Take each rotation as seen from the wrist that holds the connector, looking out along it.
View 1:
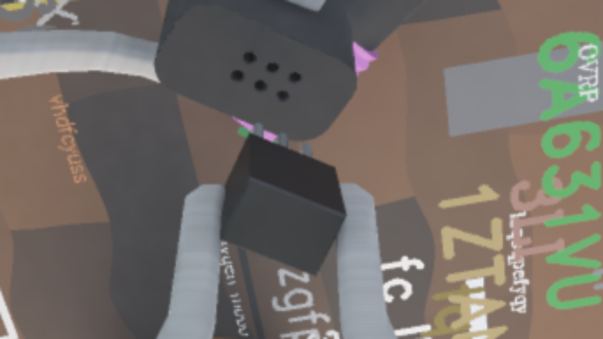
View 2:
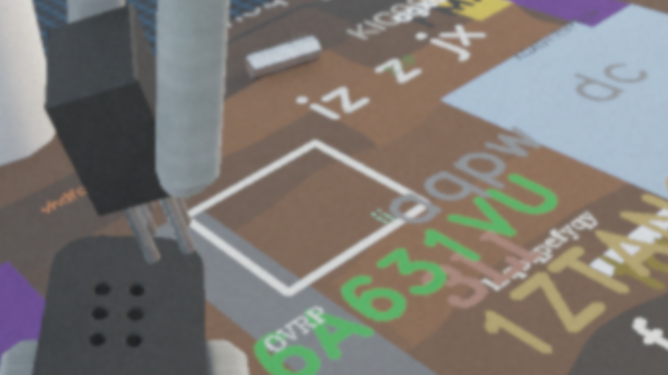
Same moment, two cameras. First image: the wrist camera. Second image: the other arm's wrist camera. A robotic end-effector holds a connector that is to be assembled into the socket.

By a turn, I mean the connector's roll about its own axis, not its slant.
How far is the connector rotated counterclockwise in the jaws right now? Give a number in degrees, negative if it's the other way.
-25
